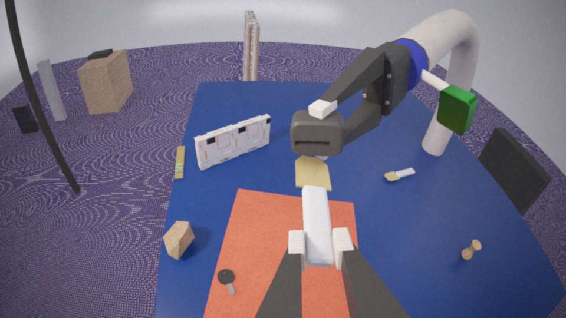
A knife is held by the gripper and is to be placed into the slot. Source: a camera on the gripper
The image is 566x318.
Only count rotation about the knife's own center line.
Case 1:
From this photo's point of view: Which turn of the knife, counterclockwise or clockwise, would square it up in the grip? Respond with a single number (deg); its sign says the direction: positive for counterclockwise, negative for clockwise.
15.1
